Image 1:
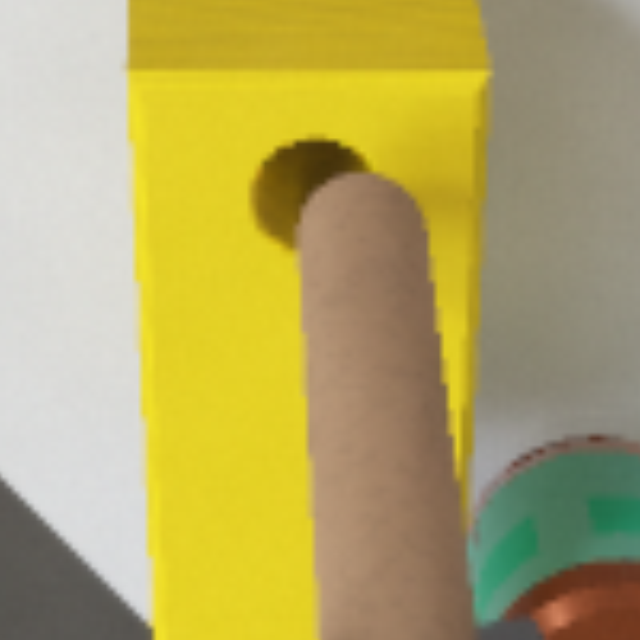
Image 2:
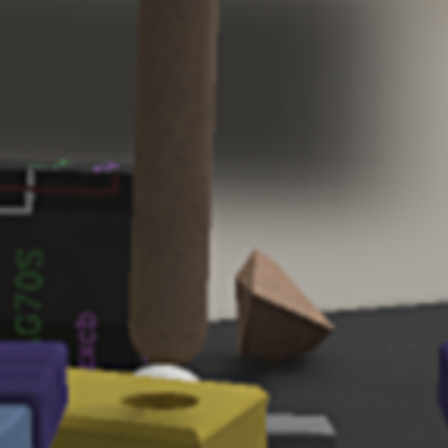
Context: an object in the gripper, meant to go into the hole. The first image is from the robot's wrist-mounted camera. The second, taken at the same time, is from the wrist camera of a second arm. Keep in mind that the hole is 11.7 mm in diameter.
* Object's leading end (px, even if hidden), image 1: (359, 207)
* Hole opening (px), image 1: (316, 199)
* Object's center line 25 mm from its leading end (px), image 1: (373, 355)
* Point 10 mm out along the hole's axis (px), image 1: (320, 253)
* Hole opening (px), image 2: (159, 400)
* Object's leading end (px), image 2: (167, 365)
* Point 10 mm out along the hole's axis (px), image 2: (161, 332)
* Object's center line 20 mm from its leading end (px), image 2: (171, 227)
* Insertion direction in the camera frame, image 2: [-0.03, 1.00, 0.03]
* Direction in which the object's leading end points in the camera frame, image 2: [-0.03, 1.00, 0.03]
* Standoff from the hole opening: 6.1 mm
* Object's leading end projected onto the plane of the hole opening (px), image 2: (166, 406)
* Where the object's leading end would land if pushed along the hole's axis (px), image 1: (356, 175)

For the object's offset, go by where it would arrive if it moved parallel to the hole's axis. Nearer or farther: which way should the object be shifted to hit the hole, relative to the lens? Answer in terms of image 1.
Farther

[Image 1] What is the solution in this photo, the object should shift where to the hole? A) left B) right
A

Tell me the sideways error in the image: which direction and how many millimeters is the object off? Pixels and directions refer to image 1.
Right, 3.8 mm

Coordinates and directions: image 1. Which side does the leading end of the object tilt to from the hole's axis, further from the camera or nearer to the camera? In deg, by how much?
0°
